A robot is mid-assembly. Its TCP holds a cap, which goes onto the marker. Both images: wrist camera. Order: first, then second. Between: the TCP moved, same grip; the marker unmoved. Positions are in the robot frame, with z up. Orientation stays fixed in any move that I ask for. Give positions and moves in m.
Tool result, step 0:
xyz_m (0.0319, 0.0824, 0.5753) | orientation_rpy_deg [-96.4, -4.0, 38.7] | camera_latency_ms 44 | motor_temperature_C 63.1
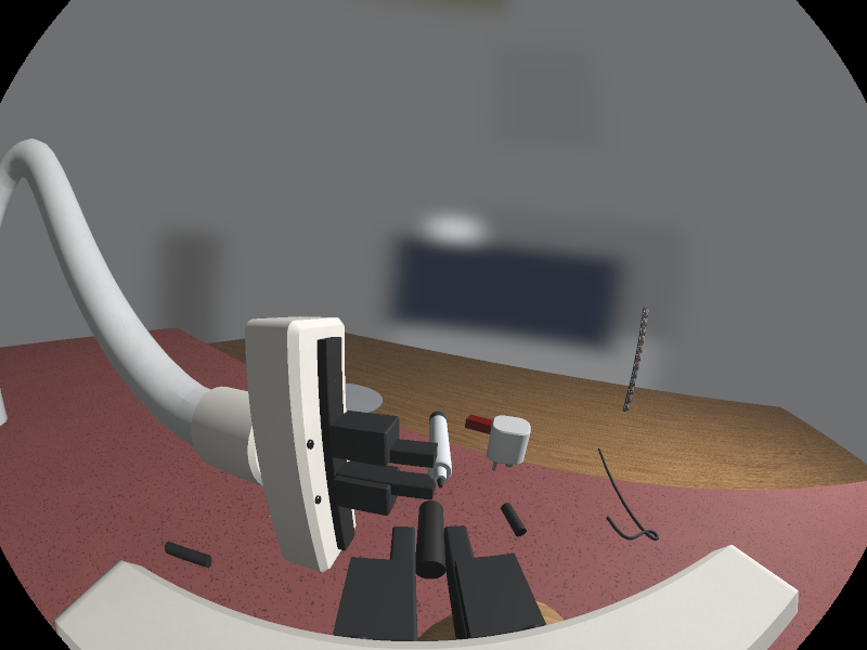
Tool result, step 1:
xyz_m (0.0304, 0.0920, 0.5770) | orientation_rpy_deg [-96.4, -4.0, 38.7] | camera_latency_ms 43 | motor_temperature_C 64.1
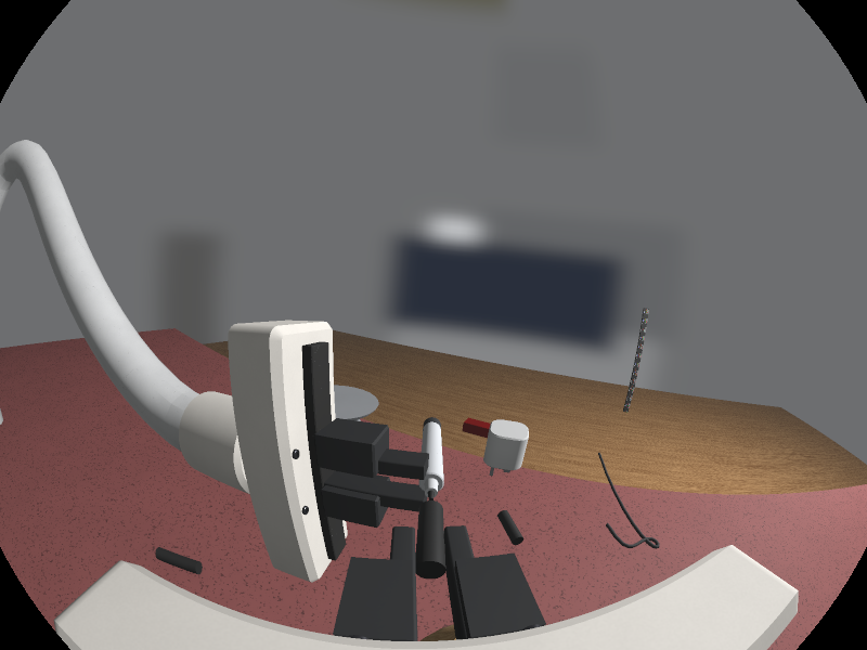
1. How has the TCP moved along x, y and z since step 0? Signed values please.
(-0.0015, 0.0096, 0.0017)
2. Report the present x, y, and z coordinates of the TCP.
(0.0304, 0.0920, 0.5770)
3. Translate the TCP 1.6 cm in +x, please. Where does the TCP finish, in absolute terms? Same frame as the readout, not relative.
(0.0464, 0.0920, 0.5770)
